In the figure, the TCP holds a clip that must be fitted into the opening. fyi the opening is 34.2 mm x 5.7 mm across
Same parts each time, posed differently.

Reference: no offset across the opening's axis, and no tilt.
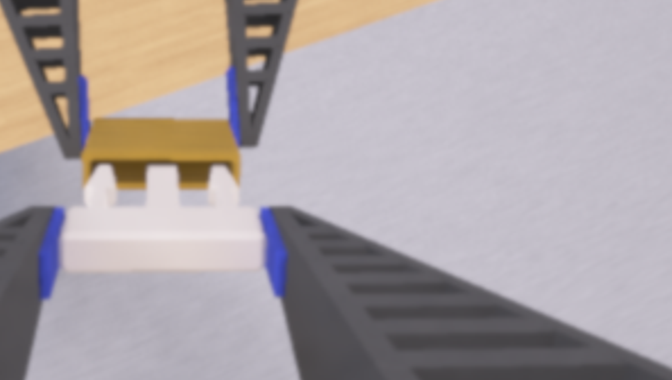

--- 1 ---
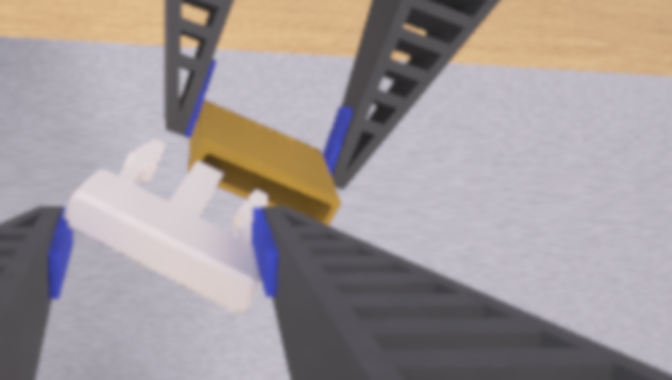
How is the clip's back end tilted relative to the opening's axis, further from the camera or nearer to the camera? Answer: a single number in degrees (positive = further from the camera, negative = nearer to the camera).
-7

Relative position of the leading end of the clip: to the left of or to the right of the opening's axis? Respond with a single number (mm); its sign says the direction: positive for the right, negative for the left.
-13.5
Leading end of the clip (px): (206, 175)

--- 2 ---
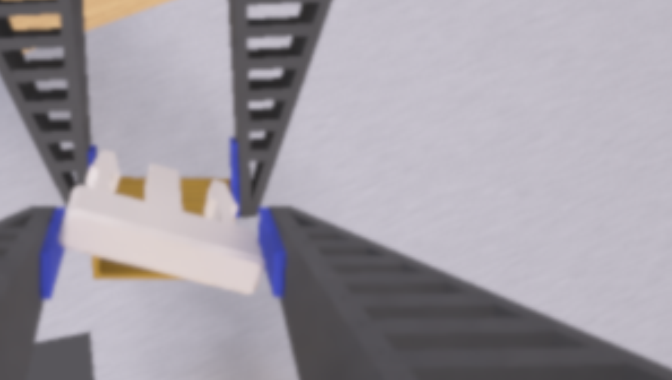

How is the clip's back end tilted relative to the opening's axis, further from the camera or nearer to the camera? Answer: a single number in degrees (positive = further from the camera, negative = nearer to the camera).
-17

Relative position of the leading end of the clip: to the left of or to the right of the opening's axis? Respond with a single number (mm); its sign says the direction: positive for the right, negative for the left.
-1.4
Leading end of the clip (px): (162, 175)

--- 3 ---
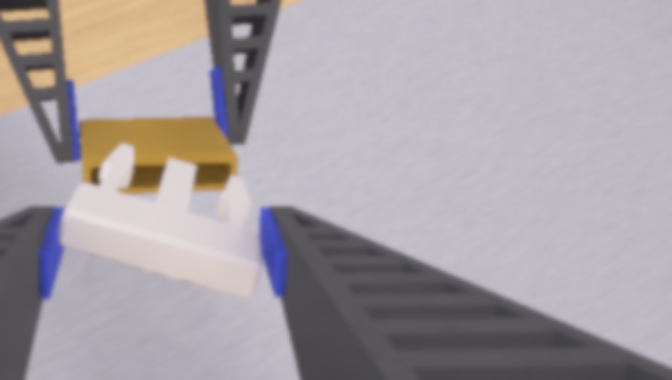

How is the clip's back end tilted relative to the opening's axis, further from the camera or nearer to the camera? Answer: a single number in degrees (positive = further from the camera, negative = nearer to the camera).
-5

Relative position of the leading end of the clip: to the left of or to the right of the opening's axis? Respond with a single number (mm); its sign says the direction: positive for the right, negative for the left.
4.4
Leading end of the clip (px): (180, 170)

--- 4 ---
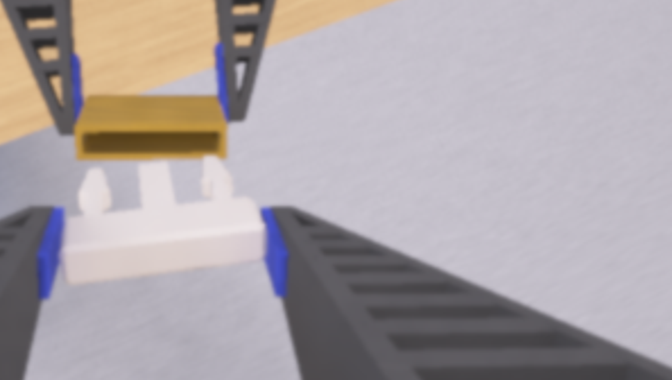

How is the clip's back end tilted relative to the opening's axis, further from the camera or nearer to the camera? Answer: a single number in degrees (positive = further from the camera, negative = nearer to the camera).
2

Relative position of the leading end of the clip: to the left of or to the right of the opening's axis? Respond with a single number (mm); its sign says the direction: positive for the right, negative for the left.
0.5
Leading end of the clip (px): (153, 171)

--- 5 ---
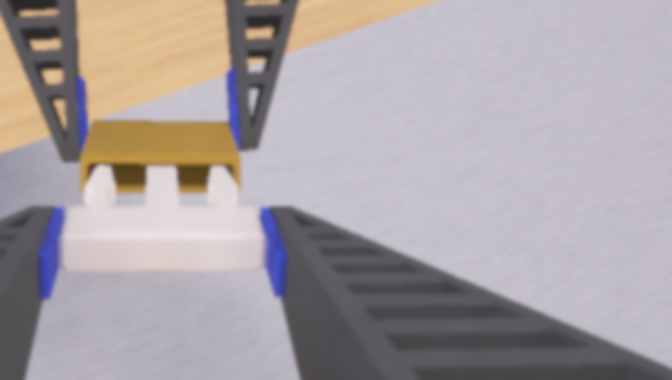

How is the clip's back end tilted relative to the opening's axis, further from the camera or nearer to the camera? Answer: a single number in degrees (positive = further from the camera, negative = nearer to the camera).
0

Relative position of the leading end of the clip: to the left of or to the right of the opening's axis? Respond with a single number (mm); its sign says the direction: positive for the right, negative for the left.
0.0
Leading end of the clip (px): (161, 175)
